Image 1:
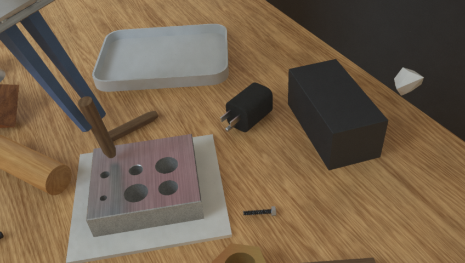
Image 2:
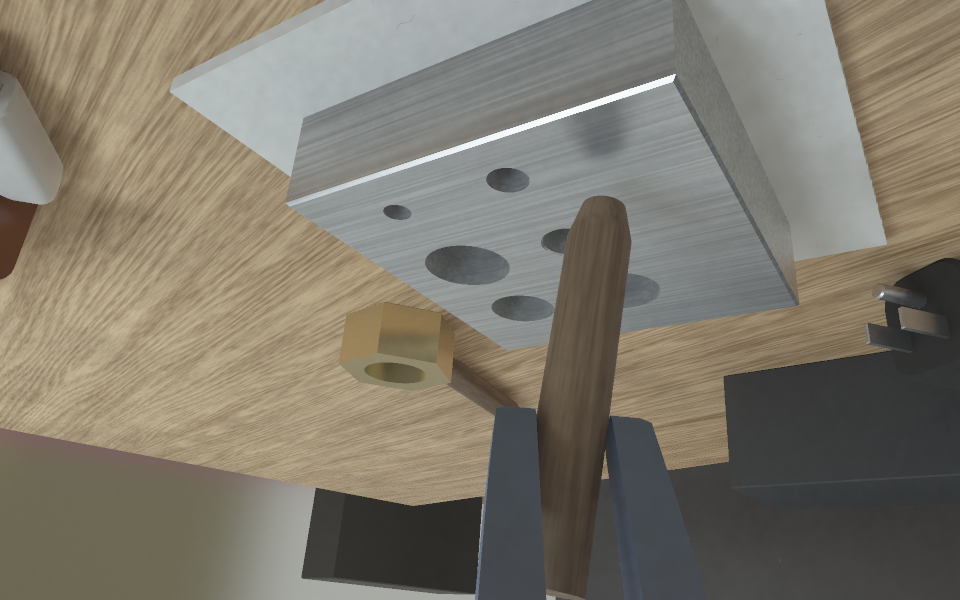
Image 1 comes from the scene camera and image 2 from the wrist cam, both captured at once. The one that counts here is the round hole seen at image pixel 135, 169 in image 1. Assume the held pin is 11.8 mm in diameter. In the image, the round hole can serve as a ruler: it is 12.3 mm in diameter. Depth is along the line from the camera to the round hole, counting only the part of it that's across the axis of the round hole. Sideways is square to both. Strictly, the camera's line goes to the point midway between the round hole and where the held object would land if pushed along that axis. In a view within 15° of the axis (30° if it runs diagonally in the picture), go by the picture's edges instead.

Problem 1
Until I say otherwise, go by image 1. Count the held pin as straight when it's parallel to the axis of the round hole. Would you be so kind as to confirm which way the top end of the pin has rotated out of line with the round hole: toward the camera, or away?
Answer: Toward
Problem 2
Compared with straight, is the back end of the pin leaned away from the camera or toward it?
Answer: Toward the camera
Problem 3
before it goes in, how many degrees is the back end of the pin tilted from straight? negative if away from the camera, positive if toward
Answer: +5°
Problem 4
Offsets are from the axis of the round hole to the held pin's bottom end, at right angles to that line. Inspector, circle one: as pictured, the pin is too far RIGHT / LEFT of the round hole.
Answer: Left
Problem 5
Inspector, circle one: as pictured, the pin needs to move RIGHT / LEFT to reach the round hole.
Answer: Right
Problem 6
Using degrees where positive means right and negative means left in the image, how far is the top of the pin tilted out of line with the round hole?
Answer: -5°
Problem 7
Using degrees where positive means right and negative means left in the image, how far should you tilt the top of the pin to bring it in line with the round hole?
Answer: 5°
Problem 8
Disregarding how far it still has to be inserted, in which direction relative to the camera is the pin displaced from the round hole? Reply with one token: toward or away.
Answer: away
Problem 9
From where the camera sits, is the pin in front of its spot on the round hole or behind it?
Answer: behind
